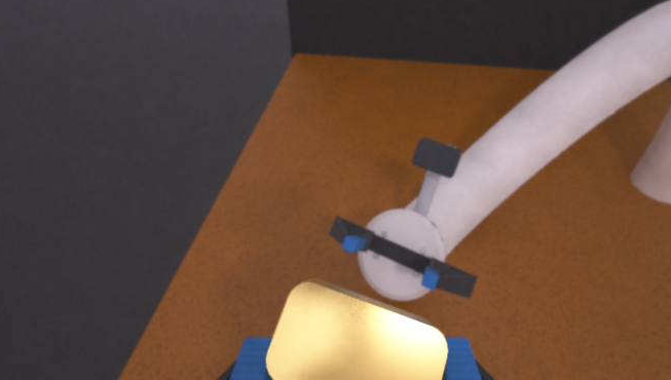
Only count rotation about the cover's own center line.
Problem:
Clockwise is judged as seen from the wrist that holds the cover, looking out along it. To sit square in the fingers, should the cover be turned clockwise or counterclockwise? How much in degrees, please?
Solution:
18.6° counterclockwise
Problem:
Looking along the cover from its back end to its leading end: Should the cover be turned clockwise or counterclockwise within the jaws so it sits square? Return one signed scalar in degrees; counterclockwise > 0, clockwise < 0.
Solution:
+18.6
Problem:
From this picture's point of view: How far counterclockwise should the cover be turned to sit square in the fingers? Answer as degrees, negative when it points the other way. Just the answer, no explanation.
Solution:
+18.6
